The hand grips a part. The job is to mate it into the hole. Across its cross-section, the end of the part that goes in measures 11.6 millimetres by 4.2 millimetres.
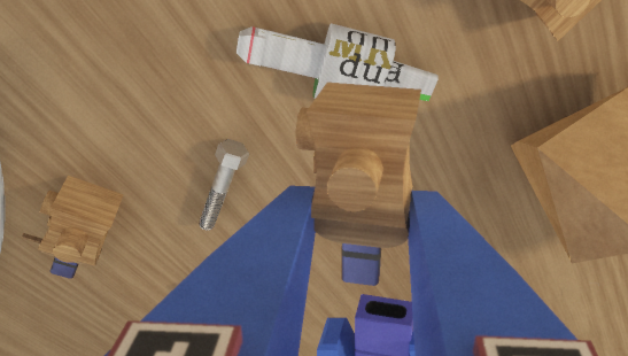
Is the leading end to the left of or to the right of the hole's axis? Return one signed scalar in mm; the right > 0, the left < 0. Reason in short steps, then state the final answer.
Leading end at (360, 279), hole at (385, 309)
Gap along the axis ≈ 11.4 mm
Pushed straight in, it lands at (360, 305)
Its miss has a component of 26.0 px to the left
Scale that way ≈ 3.16 px/mm
Offset = 26.0 / 3.16 = 8.2 mm
Answer: -8.2

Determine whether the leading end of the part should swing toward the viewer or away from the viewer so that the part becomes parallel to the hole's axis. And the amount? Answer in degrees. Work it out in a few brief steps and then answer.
If it were straight, the part would be seen about 44° from end-on
It's seen about 52° from end-on
Its back end leans 52 - 44 = 8° away from the viewer, so its leading end points toward the viewer
Answer: away, 8 degrees

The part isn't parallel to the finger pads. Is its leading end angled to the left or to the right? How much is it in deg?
0 degrees

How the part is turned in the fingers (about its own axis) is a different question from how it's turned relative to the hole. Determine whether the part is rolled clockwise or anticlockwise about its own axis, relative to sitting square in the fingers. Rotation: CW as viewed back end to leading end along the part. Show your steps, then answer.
Across its leading end, its midline runs from (342, 277) to (378, 282)
Square in the fingers, that would run from (342, 279) to (378, 280)
So it's rolled about 8° clockwise
Answer: clockwise

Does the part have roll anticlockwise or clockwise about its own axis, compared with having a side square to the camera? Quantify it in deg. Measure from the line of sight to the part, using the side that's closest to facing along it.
clockwise, 8 degrees

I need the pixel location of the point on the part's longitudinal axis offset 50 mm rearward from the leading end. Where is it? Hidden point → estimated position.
(366, 126)

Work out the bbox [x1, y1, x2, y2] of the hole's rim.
[364, 300, 406, 319]

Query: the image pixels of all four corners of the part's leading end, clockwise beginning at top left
(343, 273), (379, 278), (377, 286), (341, 281)

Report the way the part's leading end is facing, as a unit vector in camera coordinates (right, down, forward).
[-0.03, 0.86, 0.50]

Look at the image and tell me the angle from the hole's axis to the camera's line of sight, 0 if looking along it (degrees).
41 degrees

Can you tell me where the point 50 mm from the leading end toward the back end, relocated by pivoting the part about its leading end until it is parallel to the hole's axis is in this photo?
(361, 137)

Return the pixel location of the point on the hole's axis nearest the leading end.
(387, 284)
